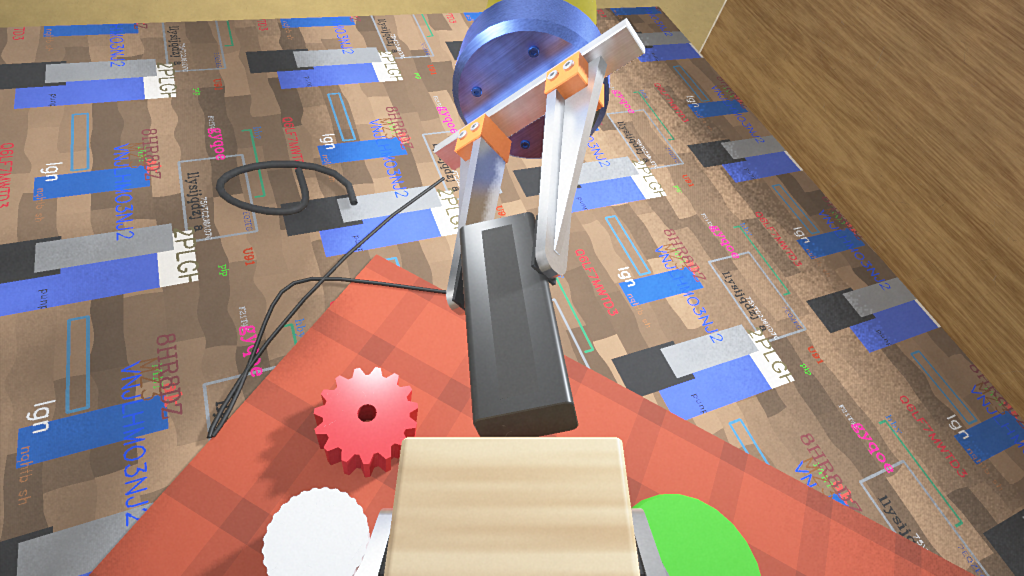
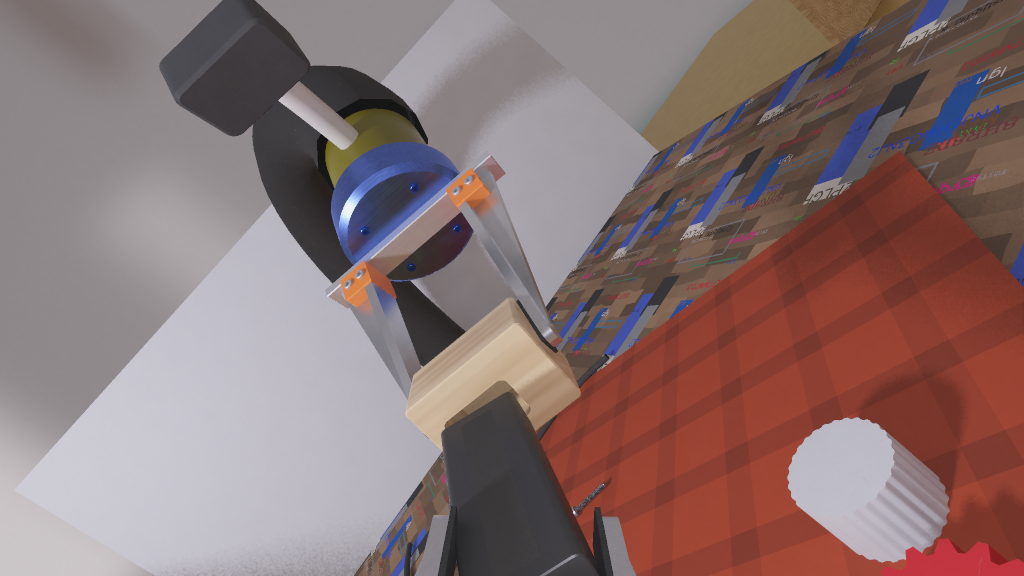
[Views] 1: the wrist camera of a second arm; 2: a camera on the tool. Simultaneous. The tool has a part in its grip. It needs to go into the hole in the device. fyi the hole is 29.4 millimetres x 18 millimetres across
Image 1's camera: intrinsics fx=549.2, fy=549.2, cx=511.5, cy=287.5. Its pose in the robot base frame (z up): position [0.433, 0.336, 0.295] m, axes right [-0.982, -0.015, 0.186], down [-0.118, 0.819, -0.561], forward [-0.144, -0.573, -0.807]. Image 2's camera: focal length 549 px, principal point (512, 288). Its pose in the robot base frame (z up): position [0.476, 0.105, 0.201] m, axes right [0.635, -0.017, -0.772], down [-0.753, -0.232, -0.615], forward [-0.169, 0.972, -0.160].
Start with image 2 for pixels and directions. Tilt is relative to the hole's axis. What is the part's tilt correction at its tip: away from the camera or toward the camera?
The tip needs 2° toward the camera.
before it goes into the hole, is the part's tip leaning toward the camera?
no
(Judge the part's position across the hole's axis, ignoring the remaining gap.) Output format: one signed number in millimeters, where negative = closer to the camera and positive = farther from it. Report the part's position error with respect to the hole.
-2.4
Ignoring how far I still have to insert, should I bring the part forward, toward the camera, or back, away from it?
I should bring it back.
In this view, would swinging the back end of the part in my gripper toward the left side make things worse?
No
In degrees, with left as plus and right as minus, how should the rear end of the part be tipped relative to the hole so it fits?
+6°
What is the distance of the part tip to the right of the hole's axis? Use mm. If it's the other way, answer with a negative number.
-0.6
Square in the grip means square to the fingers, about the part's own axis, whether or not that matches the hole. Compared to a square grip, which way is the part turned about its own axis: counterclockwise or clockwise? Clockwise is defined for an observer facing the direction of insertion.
counterclockwise
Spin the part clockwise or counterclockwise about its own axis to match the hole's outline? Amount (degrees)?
11° counterclockwise
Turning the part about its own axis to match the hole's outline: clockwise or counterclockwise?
counterclockwise
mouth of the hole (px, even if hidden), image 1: (531, 470)
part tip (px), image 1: (527, 425)
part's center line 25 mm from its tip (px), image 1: (516, 353)
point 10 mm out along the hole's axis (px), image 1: (530, 435)
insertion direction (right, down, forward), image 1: [0.00, 0.77, -0.63]
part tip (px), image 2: (486, 429)
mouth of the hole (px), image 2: (487, 418)
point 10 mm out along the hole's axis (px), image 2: (488, 432)
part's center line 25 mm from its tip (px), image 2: (498, 469)
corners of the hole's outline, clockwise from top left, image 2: (441, 425), (502, 377), (533, 410), (473, 457)
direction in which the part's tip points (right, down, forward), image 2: [-0.19, -0.24, 0.95]
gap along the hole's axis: 12.1 mm
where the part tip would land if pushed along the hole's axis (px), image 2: (485, 412)
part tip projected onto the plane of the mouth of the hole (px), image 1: (528, 467)
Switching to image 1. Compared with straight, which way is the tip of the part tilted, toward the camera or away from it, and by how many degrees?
Toward the camera, 2°
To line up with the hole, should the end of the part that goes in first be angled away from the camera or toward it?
away
